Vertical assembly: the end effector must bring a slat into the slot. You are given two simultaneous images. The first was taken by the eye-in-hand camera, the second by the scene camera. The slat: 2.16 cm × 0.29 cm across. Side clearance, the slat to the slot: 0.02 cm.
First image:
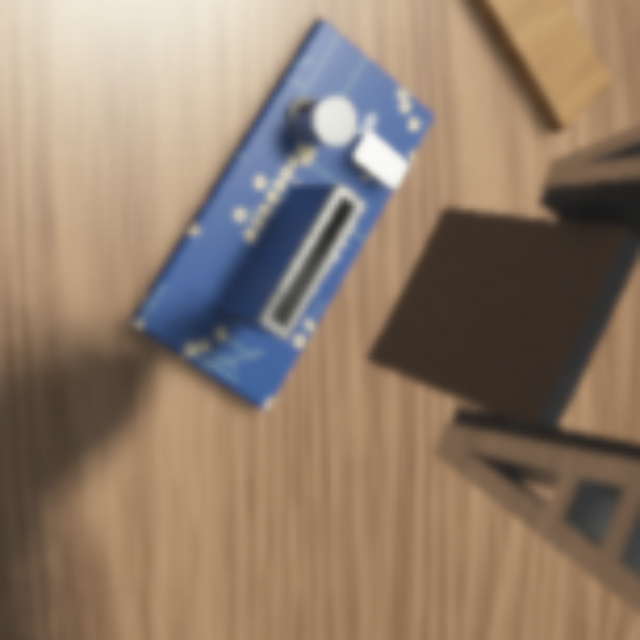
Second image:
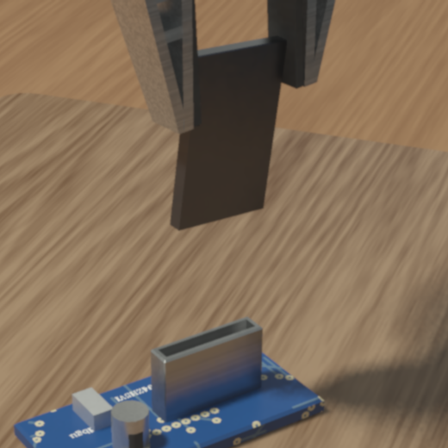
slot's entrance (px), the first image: [314, 260]
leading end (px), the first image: [413, 287]
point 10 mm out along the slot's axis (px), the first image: [349, 264]
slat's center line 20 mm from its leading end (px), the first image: [503, 310]
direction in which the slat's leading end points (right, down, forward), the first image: [-0.30, -0.08, 0.95]
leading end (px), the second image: [217, 217]
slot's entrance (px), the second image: [207, 337]
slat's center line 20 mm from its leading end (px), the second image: [229, 123]
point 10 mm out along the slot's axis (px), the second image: [207, 296]
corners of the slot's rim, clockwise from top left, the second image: [157, 349], [246, 319], [255, 326], [166, 357]
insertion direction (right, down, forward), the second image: [0.04, 0.86, 0.51]
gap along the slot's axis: 27.4 mm
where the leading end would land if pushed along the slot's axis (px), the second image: [216, 334]
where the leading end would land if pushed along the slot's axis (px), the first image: [306, 274]
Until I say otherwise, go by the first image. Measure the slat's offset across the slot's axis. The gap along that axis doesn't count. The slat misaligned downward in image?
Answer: Yes
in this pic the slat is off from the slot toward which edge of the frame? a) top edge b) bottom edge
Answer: b
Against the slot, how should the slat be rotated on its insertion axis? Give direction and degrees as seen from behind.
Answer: Clockwise 5°
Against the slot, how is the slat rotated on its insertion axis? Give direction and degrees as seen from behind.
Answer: Anticlockwise 5°
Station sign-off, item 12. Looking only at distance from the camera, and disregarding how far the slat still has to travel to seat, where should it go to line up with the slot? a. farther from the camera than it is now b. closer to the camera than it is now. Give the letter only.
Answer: a
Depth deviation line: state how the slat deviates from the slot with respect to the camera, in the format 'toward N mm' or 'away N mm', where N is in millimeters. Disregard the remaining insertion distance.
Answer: toward 1.1 mm
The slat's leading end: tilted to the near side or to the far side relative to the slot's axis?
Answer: far side
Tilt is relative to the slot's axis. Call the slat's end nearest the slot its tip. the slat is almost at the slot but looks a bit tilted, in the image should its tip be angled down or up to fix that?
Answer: its tip should be angled down.
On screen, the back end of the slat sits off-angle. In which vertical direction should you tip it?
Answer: Up
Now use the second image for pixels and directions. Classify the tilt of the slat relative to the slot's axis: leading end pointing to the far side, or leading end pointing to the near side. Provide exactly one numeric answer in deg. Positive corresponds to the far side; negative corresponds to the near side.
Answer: -1
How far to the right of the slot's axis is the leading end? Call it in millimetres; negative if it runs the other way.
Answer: 2.0
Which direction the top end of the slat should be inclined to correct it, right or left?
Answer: It should be inclined to the left.
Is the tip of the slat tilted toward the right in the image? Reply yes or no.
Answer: no
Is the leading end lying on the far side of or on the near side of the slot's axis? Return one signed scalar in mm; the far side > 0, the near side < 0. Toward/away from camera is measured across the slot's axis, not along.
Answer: 1.3
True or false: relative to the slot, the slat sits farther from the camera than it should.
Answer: True
